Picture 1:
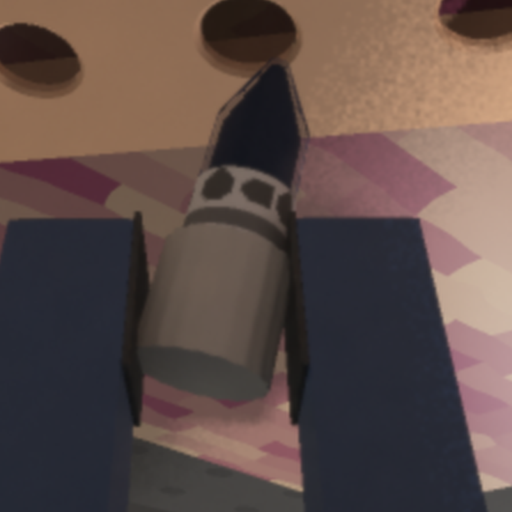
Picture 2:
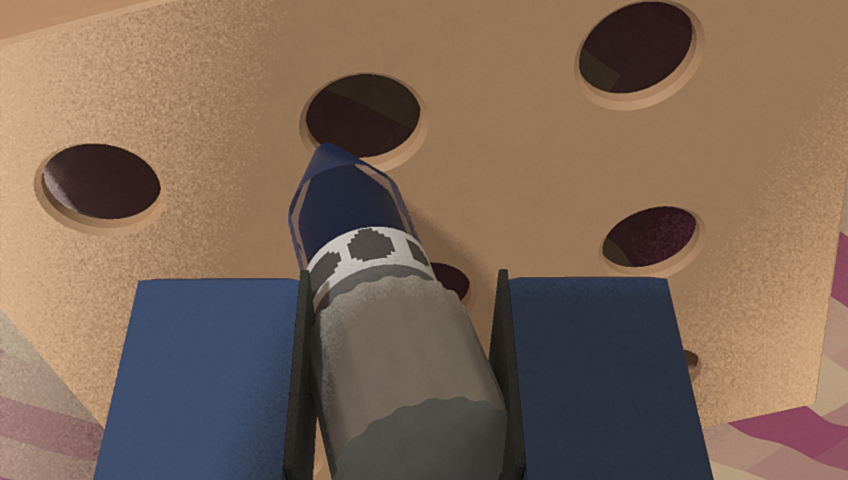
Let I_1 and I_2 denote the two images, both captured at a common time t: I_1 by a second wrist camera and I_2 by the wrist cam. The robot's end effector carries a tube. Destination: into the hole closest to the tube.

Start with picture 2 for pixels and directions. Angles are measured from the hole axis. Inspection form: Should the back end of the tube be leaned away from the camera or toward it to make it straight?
The back end should be leaned 5.2° away from the camera.
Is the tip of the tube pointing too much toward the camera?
No
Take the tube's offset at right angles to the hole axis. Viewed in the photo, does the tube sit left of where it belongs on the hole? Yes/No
Yes
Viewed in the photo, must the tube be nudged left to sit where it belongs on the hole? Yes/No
No
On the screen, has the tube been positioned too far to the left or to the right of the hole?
It has been positioned too far to the left.
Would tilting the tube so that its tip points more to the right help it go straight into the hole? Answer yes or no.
yes
